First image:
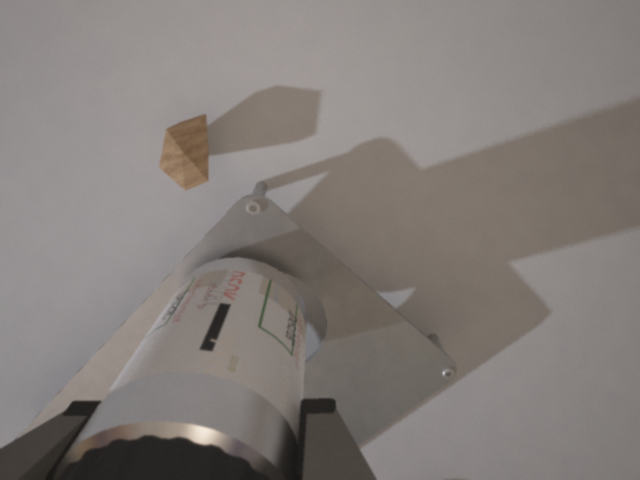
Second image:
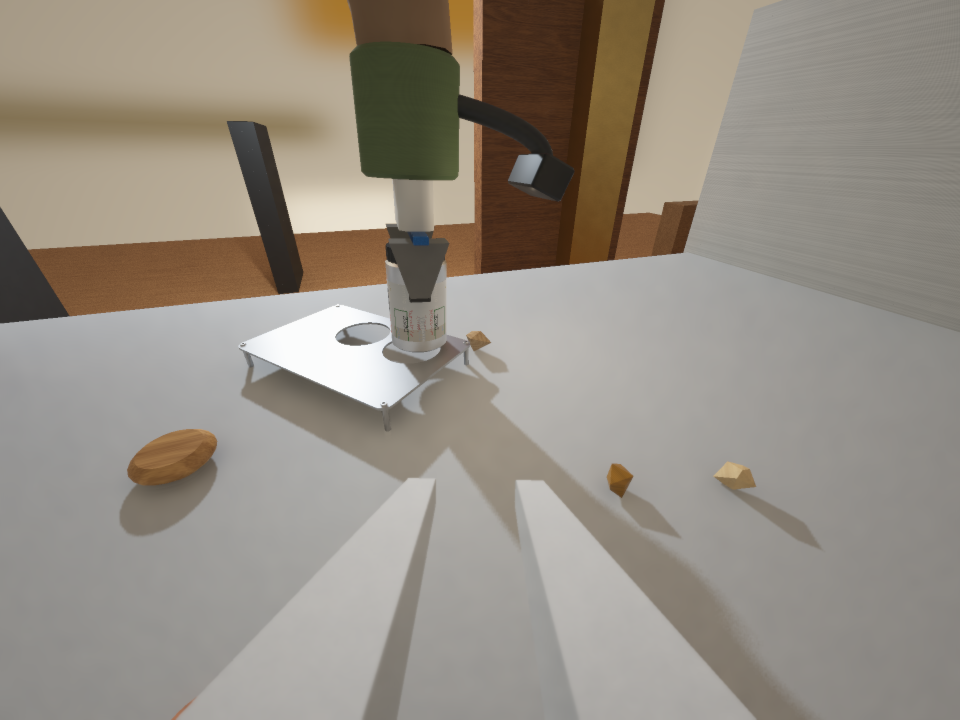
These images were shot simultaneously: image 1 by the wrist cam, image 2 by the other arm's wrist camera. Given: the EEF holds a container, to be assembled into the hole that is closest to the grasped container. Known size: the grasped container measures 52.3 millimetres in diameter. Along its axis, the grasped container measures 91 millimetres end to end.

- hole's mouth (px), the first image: (261, 326)
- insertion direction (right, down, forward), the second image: [0.00, 0.86, 0.51]
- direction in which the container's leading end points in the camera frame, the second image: [-0.04, 0.88, 0.48]
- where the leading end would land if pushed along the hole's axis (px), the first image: (243, 309)
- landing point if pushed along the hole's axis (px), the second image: (419, 344)
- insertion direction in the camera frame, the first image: [-0.03, -0.42, 0.91]
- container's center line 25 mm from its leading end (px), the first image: (227, 355)
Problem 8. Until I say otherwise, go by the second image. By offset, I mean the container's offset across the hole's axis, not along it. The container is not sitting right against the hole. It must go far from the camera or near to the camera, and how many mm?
Near to the camera, by 7.2 mm.
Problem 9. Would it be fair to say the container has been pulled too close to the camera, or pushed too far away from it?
pushed
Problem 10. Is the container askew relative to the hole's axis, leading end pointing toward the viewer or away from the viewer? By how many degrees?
2 degrees toward
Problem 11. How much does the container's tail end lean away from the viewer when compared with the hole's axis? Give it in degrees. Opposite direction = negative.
2
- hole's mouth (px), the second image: (411, 348)
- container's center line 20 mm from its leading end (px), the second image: (418, 322)
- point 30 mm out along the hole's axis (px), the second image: (408, 320)
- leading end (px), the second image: (419, 341)
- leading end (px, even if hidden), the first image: (241, 314)
